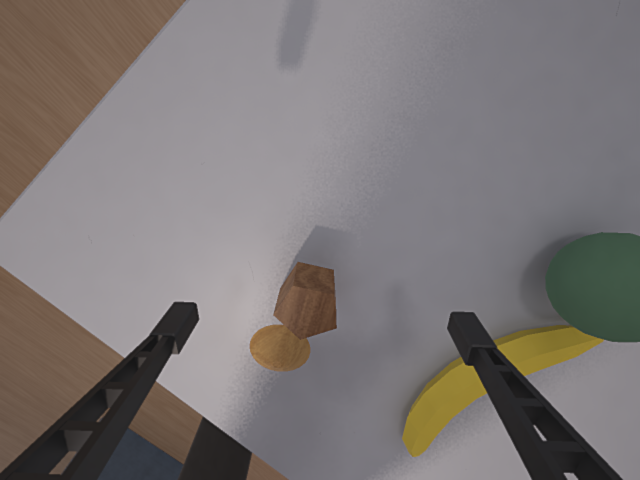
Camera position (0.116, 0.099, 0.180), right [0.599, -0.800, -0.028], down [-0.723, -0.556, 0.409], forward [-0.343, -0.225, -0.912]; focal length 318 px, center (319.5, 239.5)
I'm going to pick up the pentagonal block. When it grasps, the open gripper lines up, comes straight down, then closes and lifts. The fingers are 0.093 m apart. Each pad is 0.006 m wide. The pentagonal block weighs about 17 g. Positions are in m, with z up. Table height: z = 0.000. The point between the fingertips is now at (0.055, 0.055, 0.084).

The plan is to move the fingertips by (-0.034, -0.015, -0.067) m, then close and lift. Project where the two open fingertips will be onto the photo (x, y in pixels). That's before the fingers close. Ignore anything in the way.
(235, 292) and (386, 297)

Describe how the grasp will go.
It's held firmly, and lifts cleanly.
